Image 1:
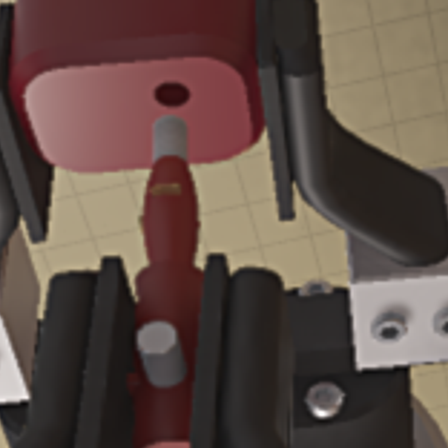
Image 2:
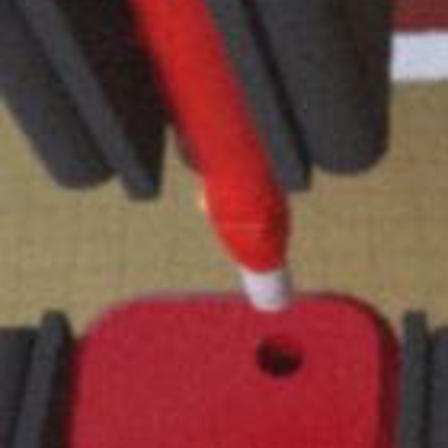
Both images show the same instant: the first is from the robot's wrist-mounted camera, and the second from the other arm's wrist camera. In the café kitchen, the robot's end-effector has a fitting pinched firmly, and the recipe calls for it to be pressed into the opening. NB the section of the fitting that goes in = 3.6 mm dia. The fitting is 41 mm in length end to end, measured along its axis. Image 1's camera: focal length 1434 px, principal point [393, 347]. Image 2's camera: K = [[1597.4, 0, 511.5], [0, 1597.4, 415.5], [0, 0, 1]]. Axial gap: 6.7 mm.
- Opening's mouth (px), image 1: [172, 94]
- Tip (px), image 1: [170, 126]
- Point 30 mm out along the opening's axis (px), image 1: [173, 313]
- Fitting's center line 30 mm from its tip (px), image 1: [172, 358]
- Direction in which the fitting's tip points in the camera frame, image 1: [-0.09, -0.82, 0.56]
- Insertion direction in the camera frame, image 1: [-0.09, -0.82, 0.56]
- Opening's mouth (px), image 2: [280, 355]
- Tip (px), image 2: [272, 291]
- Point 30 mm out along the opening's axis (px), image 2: [218, 140]
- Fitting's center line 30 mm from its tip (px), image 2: [204, 48]
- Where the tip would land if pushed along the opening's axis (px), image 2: [284, 332]
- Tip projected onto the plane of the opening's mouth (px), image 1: [170, 81]
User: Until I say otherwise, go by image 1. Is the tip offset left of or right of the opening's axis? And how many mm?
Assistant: Left, 0.2 mm
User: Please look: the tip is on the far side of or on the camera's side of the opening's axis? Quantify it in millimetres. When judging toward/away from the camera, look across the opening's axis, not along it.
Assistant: Camera's side, 2.1 mm
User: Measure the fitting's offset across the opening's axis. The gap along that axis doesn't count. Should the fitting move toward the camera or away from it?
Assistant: away
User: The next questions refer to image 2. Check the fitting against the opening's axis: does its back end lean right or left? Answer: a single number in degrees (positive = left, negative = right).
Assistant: 0.0
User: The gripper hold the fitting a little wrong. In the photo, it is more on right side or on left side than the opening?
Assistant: Right side
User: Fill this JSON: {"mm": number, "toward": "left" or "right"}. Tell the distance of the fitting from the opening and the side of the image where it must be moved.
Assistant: {"mm": 0.8, "toward": "left"}
